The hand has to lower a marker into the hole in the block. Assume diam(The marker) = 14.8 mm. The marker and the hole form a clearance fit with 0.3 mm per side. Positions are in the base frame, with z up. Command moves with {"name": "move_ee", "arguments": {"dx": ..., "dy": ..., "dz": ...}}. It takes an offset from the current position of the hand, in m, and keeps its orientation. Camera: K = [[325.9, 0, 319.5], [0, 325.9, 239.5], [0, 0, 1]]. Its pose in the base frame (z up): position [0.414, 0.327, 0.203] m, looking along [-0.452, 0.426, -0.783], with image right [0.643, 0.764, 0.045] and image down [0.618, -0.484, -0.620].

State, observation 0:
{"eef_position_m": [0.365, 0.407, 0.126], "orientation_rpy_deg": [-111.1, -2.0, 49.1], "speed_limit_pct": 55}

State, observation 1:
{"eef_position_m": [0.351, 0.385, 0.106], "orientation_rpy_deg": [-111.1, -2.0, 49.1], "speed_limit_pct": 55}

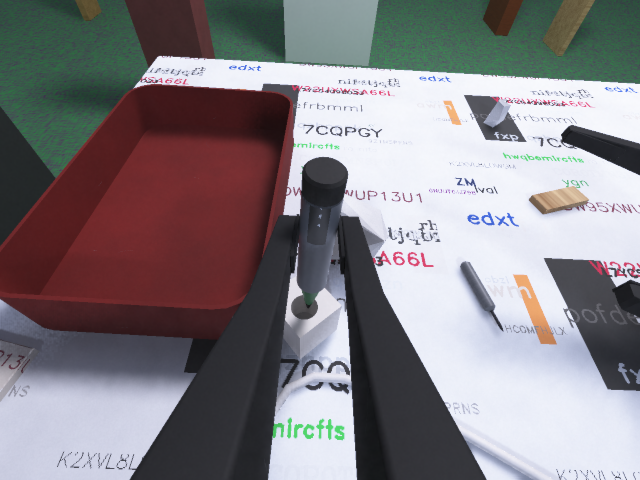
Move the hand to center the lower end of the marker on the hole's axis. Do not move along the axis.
{"name": "move_ee", "arguments": {"dx": -0.002, "dy": -0.002, "dz": 0.000}}

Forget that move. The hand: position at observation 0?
[0.365, 0.407, 0.126]
